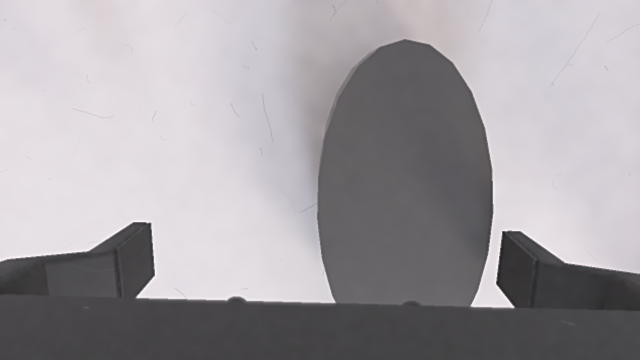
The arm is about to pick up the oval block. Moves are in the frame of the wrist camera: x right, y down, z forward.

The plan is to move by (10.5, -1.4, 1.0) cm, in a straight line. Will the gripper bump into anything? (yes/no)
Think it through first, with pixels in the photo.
Path of the gripper's tip: (325, 253) to (639, 206)
Height above the table: 3.5 cm to 2.0 cm
After 5.3 cm, a finger hits the oval block at (319, 216).
Answer: yes
